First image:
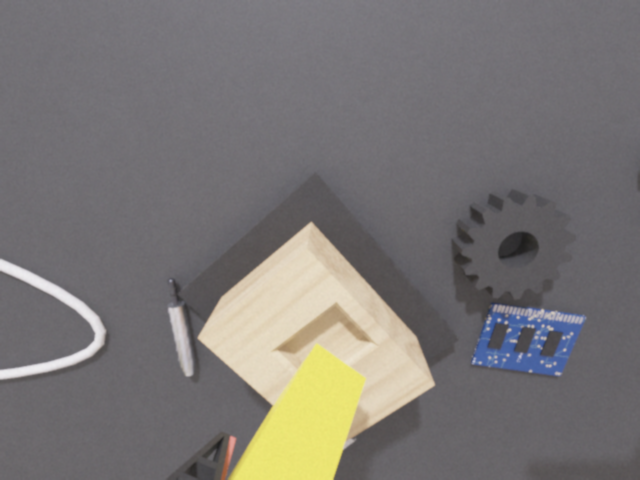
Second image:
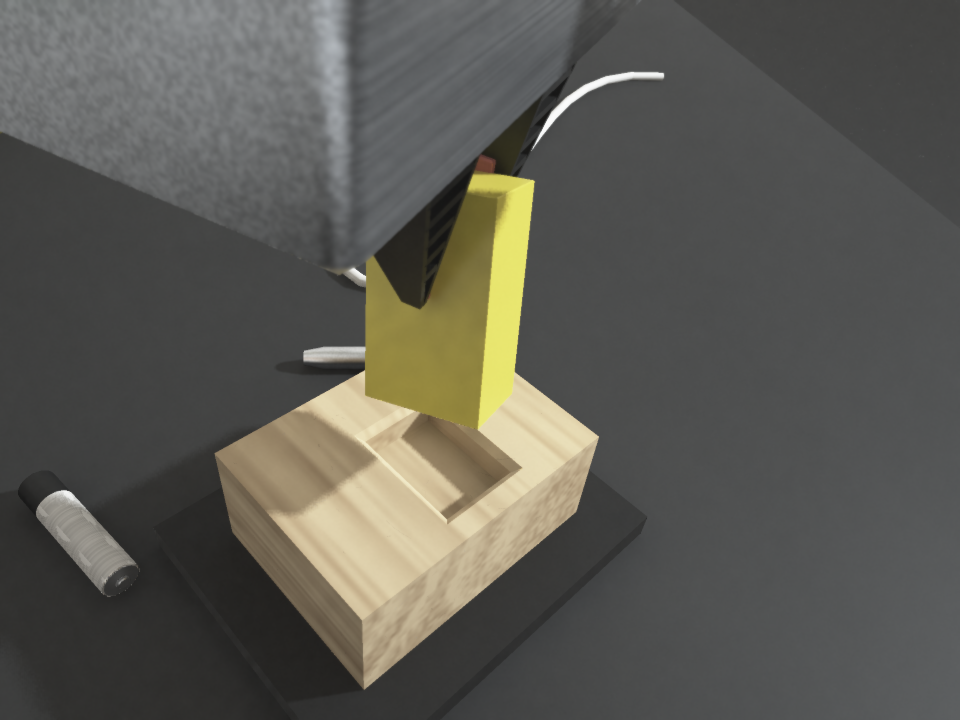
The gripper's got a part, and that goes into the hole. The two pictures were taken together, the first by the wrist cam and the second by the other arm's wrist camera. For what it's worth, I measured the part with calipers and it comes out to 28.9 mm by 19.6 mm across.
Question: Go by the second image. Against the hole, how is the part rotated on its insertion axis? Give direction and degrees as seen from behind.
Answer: Anticlockwise 19.7°
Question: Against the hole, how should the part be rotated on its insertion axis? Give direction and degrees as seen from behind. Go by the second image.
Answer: Clockwise 19.7°
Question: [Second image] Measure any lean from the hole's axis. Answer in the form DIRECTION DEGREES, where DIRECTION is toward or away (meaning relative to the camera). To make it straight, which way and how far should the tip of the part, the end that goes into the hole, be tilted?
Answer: away 17.8
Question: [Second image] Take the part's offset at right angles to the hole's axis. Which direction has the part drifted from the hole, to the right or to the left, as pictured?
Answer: It has drifted to the left.
